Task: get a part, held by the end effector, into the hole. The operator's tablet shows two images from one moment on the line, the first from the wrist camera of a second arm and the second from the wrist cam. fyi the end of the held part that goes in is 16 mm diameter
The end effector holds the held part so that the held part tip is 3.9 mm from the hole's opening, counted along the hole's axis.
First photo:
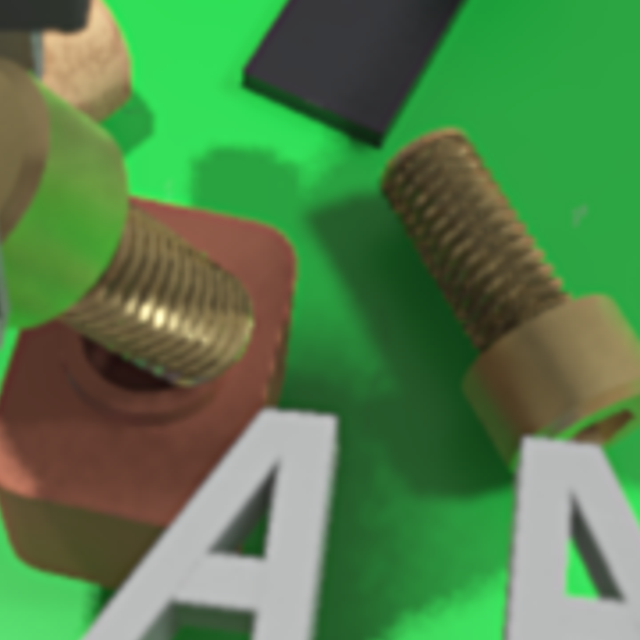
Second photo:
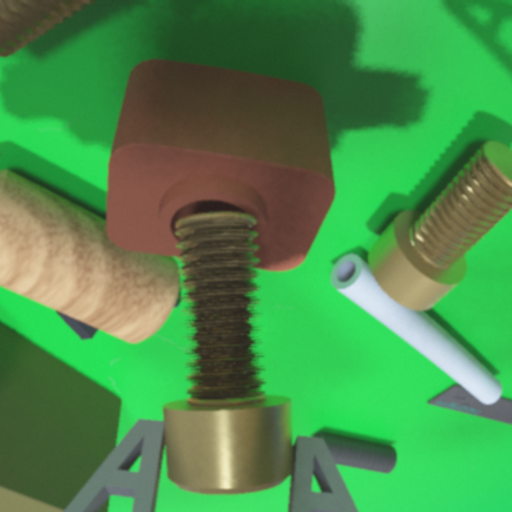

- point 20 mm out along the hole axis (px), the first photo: [143, 254]
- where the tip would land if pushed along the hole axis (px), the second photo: [216, 205]
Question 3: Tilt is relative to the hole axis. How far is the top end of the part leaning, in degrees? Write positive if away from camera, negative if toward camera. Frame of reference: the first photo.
-3.6°
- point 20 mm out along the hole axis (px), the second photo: [207, 308]
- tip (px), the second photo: [215, 219]
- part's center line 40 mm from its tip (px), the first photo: [4, 202]
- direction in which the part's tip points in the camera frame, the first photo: [0.49, 0.30, 0.82]
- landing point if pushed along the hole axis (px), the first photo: [201, 342]
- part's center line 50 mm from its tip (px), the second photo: [230, 477]
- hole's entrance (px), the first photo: [147, 332]
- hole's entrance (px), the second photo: [212, 228]
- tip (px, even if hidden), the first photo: [201, 328]
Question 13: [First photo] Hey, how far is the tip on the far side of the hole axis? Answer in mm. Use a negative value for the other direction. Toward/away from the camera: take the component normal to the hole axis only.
-1.5
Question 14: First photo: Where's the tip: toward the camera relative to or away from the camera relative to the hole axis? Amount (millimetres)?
toward, 1.5 mm
